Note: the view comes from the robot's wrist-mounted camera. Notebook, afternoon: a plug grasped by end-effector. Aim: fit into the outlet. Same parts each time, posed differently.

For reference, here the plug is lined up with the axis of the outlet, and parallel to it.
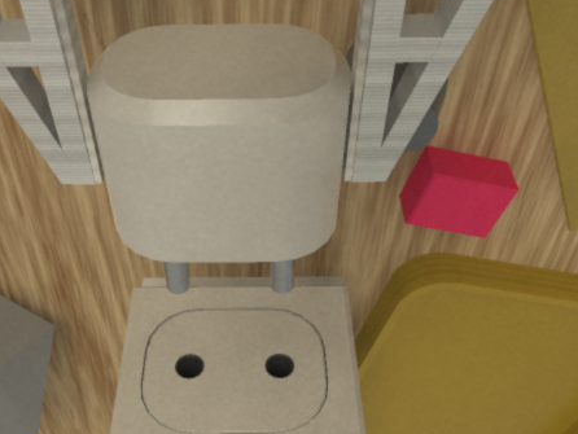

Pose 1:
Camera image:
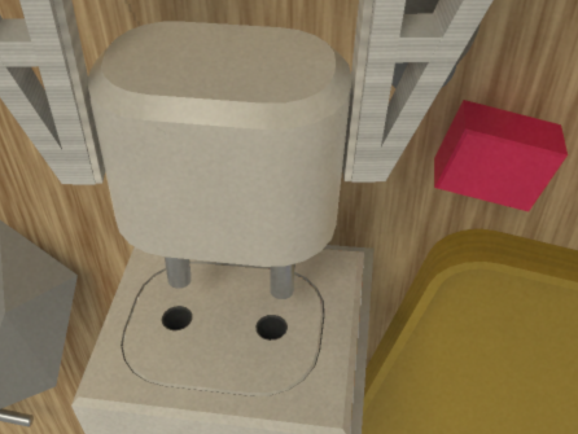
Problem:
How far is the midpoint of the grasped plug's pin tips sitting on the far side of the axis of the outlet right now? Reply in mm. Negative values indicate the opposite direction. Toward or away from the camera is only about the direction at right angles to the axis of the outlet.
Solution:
-1

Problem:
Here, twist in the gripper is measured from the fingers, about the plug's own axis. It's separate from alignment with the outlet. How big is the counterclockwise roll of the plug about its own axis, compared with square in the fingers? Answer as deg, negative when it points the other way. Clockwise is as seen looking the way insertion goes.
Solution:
-8

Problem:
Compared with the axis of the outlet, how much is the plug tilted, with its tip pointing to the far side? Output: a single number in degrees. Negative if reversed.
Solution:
1

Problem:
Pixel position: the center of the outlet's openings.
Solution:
(223,322)

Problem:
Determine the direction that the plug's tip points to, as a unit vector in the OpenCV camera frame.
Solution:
[0.01, 0.70, 0.72]

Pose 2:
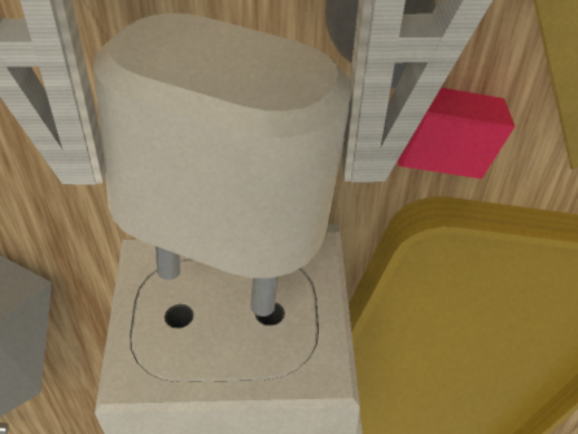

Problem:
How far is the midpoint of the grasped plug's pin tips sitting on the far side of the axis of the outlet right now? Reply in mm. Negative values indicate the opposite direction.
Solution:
-6

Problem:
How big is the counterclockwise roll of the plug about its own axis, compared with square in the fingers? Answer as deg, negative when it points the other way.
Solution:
-24

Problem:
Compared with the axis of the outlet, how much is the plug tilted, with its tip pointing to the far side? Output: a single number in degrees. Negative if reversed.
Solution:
-4

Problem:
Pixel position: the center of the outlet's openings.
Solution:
(224,314)

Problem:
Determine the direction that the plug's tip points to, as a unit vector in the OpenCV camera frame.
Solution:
[-0.06, 0.72, 0.69]

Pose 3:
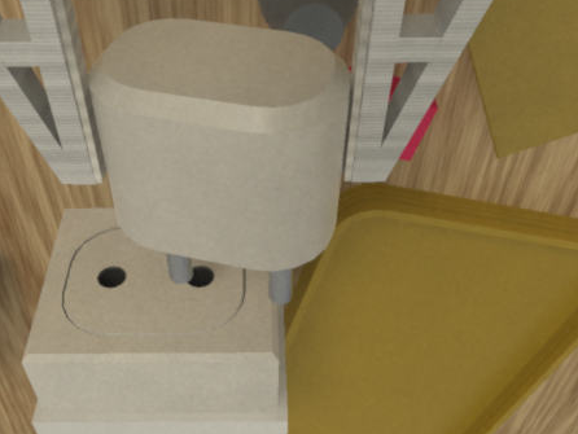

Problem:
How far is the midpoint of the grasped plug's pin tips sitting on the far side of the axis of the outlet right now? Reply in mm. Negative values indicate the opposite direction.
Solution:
-18

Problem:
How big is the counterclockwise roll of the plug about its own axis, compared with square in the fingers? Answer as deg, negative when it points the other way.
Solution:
-15

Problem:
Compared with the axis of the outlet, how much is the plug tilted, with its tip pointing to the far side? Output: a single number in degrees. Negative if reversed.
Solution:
0

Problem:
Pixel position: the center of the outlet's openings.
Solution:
(155,276)

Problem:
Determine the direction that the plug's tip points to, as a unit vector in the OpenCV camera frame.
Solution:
[0.01, 0.70, 0.72]

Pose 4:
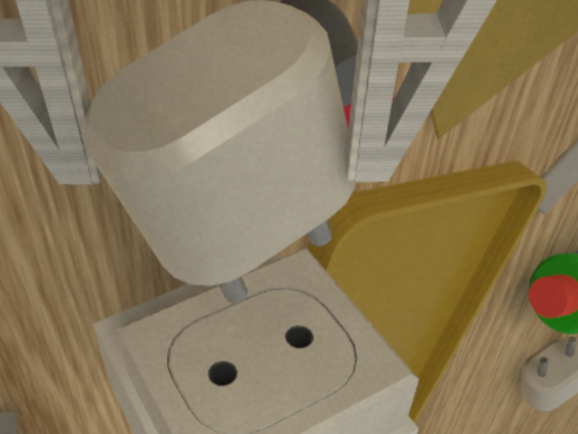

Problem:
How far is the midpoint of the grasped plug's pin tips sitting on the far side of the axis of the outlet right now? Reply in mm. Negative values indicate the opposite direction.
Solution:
0

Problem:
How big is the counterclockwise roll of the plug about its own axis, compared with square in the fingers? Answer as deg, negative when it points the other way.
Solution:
31

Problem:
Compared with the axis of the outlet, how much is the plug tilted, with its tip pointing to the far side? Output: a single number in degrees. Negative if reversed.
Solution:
8

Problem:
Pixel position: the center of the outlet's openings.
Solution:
(261,354)

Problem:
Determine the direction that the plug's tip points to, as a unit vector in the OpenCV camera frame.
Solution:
[0.26, 0.58, 0.77]

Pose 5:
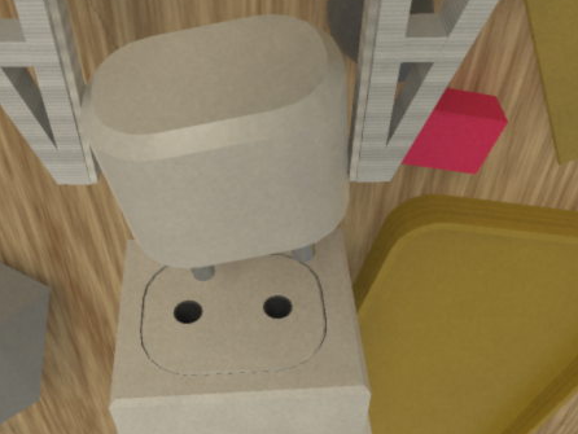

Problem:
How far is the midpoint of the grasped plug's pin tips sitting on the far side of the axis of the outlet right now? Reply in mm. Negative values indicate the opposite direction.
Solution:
-4

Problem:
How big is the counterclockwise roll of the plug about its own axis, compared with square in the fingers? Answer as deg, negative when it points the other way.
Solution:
8

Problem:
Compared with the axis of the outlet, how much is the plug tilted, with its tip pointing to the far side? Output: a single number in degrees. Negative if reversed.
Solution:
7

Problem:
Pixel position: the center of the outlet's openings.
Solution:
(232,309)

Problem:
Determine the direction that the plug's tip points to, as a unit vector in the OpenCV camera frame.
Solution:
[0.13, 0.56, 0.82]

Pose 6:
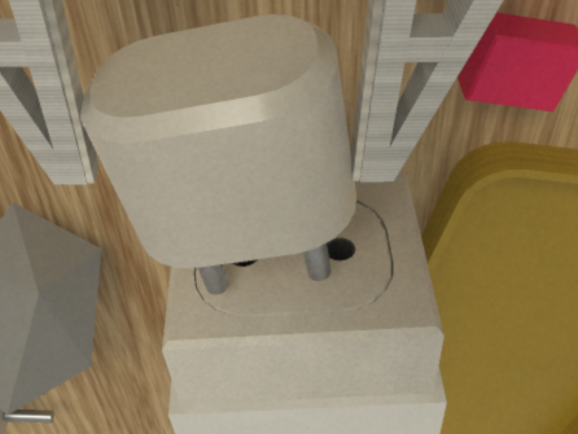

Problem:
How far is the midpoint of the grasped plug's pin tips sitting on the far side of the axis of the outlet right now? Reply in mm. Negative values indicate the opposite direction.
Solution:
-10

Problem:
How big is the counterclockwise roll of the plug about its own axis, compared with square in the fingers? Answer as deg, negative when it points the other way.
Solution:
0

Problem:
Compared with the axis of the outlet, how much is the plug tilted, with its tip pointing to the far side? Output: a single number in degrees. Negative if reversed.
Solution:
1

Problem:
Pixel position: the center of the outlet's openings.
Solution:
(291,252)

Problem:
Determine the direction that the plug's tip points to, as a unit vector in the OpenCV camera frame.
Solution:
[0.21, 0.66, 0.72]

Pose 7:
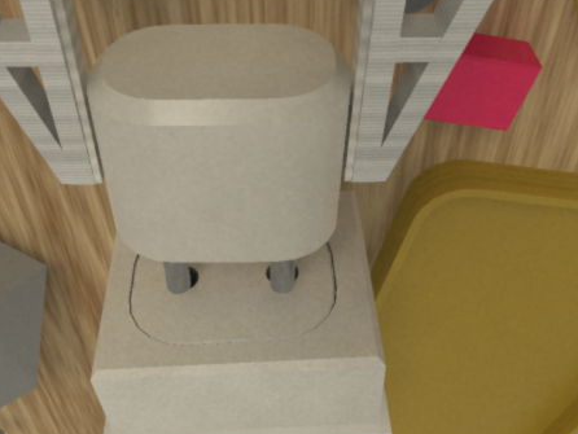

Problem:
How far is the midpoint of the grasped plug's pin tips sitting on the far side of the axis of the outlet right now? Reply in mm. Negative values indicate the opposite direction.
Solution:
-4

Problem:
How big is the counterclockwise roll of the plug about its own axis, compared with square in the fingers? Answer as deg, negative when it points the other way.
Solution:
0

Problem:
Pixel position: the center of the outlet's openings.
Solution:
(232,275)

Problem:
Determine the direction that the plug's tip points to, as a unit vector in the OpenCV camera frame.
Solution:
[0.01, 0.70, 0.72]
